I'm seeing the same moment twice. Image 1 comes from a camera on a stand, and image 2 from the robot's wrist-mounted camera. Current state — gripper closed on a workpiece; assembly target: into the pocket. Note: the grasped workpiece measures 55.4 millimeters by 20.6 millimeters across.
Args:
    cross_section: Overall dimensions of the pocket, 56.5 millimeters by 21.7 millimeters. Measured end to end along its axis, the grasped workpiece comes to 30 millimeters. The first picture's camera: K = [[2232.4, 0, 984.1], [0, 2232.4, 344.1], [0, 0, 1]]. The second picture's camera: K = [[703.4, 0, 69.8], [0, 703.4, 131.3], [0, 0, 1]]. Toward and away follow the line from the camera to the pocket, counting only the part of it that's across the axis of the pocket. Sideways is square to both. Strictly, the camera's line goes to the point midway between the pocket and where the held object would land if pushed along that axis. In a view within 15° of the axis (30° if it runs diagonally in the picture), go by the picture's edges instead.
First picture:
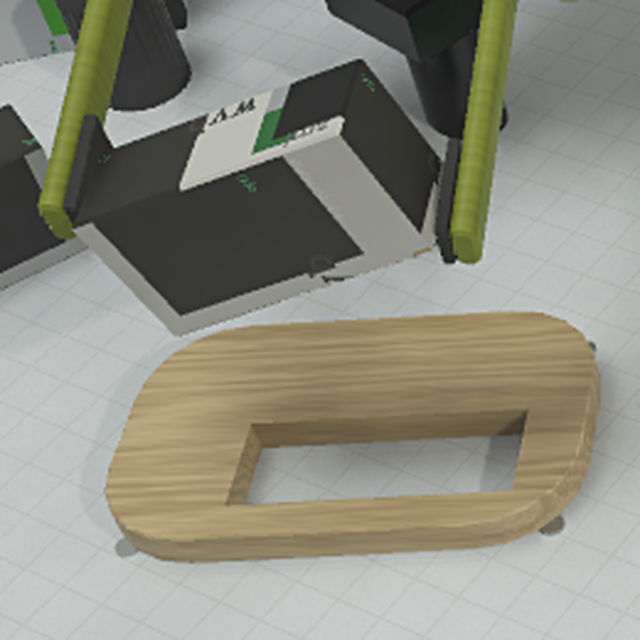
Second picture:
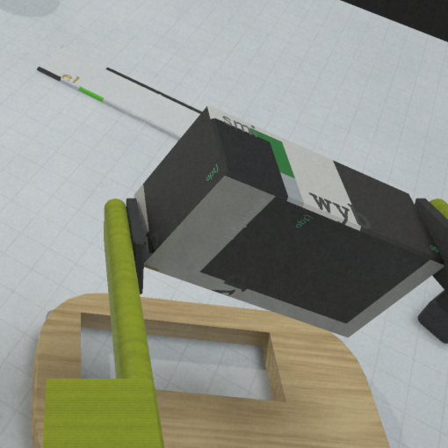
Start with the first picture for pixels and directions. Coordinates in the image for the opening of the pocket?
[378, 456]
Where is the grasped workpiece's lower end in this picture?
[315, 257]
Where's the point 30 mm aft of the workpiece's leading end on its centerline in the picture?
[215, 142]
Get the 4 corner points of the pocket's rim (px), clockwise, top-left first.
[251, 423], [528, 409], [511, 490], [224, 505]
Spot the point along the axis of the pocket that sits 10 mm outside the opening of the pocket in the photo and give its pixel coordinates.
[364, 421]
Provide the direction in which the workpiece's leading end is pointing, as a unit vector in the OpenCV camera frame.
[0.39, 0.65, 0.66]
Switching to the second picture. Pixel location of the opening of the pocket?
[180, 355]
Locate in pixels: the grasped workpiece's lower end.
[239, 268]
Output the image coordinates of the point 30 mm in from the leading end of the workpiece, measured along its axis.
[328, 184]
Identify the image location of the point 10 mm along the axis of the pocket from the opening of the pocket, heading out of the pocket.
[190, 335]
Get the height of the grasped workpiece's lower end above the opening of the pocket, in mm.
47 mm
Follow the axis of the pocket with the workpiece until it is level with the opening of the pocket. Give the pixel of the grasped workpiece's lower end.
[183, 376]
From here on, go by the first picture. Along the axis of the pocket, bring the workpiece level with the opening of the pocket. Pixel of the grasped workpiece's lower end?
[384, 433]
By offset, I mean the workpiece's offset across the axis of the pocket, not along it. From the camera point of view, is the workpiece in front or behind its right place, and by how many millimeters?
Behind, 6 mm
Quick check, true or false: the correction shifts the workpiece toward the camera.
True
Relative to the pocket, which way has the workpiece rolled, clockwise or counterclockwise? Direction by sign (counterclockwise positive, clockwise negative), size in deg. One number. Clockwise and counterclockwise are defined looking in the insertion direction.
0.4
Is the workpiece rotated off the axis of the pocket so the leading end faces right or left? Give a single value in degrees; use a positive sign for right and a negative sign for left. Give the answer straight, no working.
16.6
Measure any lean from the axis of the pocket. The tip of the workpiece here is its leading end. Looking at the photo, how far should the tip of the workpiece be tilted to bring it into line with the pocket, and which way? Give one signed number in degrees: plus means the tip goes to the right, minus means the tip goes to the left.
-16.6°
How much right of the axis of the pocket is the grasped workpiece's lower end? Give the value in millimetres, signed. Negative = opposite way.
3
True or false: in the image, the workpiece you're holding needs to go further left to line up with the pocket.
True
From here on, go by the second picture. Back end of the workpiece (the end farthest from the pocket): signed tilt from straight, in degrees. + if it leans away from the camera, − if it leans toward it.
9.9°
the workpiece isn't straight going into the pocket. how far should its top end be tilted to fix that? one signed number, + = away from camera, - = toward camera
-9.9°
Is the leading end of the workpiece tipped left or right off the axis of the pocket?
Left
